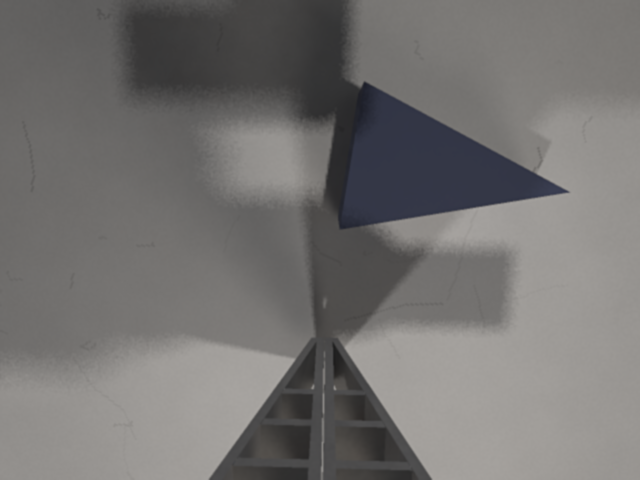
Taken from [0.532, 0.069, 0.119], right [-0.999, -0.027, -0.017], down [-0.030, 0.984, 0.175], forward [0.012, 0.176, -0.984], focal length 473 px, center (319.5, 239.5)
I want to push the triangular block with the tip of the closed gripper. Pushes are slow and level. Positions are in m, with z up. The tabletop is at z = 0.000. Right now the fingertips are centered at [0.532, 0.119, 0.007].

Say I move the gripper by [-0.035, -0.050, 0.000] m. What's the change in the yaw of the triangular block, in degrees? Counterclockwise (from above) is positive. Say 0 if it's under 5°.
26

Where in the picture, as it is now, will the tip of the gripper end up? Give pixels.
[480, 159]

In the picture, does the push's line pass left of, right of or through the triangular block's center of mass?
Right of it
